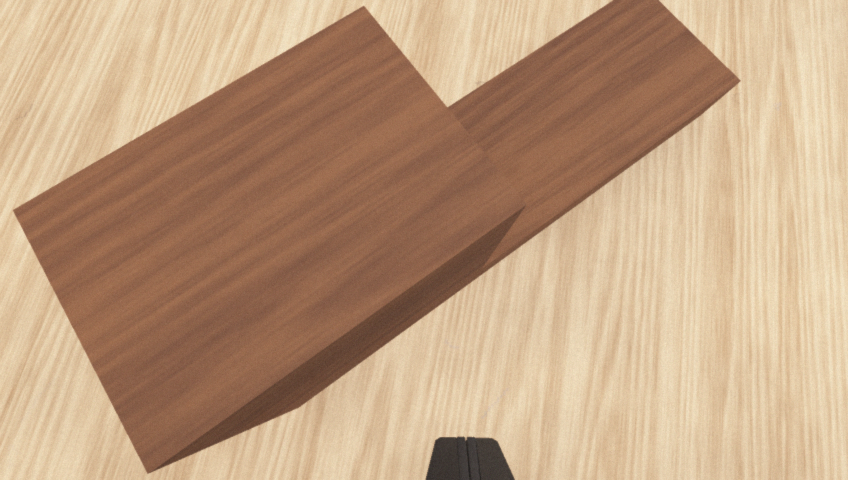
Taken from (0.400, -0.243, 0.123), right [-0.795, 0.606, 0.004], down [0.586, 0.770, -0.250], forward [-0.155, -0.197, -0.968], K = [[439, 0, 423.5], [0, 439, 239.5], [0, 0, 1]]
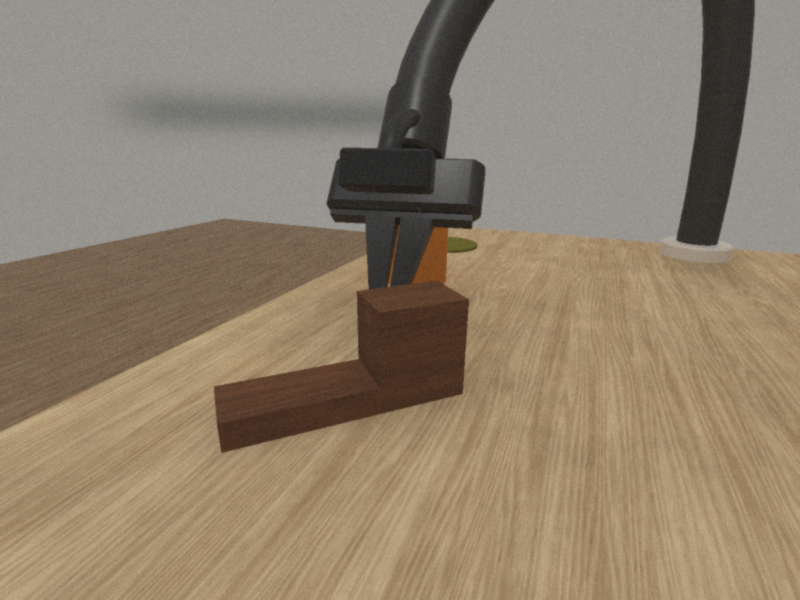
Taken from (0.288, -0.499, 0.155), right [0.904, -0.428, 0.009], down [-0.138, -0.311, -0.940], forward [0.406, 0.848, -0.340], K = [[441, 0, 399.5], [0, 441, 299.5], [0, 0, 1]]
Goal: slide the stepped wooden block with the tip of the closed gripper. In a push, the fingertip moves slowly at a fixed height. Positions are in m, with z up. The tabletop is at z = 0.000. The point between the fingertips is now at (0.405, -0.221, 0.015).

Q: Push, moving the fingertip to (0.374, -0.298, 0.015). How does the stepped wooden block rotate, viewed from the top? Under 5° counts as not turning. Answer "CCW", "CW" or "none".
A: CW

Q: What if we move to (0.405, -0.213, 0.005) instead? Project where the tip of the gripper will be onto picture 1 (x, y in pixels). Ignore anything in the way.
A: (480, 463)

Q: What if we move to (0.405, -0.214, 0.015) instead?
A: (486, 474)

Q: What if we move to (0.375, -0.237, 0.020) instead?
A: (523, 306)
